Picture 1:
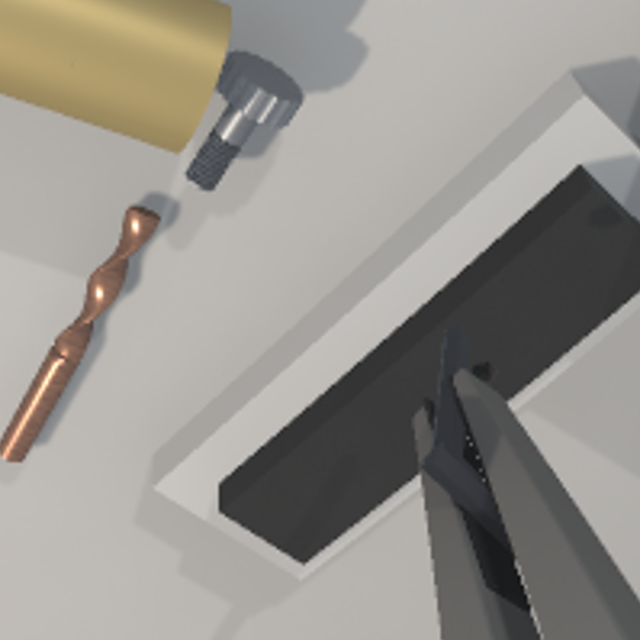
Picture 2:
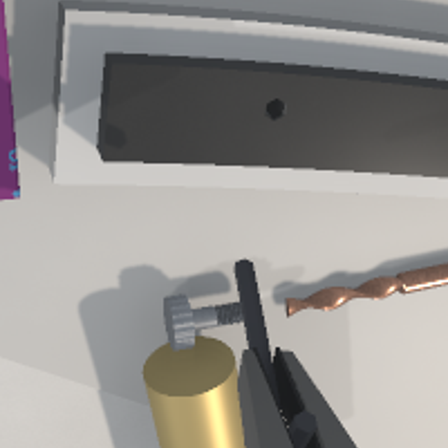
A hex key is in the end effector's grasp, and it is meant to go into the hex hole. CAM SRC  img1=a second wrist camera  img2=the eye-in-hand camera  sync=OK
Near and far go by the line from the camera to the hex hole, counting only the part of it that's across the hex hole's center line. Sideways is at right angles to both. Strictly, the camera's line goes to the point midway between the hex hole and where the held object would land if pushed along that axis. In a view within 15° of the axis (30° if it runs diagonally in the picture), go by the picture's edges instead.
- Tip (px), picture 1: [456, 337]
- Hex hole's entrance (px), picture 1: [483, 373]
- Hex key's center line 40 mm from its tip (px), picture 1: [448, 441]
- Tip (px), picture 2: [243, 264]
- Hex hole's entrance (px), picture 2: [275, 109]
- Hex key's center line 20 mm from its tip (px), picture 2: [258, 342]
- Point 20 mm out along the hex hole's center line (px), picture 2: [308, 143]
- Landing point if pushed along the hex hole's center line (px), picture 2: [211, 212]
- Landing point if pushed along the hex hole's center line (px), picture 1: [430, 251]

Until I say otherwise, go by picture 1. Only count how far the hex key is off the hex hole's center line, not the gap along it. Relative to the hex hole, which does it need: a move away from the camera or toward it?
away

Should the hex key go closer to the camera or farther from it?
Farther

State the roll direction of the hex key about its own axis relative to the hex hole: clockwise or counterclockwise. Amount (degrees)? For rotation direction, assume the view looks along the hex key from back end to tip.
Unclear from this view: probably between 22° clockwise and 9° counterclockwise. A closer look or another angle would help.

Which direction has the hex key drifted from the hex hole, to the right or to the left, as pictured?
It has drifted to the left.

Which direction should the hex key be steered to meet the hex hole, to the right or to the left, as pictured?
It should be steered to the right.

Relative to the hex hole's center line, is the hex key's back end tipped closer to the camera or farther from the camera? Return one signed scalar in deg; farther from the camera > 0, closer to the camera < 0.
-20

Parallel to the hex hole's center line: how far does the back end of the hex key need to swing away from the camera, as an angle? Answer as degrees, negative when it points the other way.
20

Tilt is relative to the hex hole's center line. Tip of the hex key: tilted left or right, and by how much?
Right by 7°

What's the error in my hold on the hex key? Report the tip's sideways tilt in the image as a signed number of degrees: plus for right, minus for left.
7°
